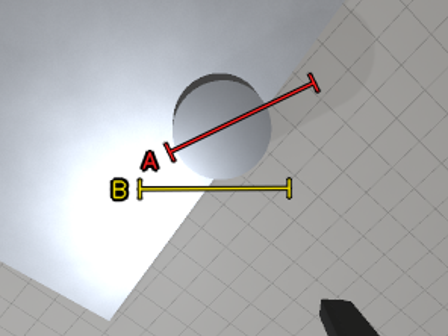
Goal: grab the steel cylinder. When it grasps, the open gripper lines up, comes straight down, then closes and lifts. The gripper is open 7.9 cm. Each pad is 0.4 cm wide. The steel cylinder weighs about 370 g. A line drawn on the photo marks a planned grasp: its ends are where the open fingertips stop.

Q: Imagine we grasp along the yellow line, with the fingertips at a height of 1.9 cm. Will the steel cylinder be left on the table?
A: Yes.
